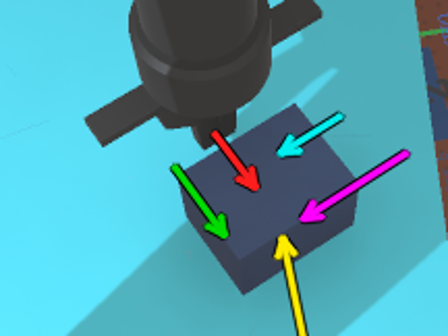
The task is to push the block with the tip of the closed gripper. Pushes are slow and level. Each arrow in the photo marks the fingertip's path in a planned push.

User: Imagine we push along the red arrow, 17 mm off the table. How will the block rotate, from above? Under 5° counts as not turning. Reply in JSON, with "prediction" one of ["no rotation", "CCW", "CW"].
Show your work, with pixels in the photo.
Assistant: The push goes from (214, 134) to (254, 186).
In the photo, it goes mostly down.
The center of mass is at (268, 200). Projected to the push's height, it's at (268, 205).
The push's line passes through the center of mass.
Pushing down, through the center of mass, slides it with almost no turn.
Answer: {"prediction": "no rotation"}
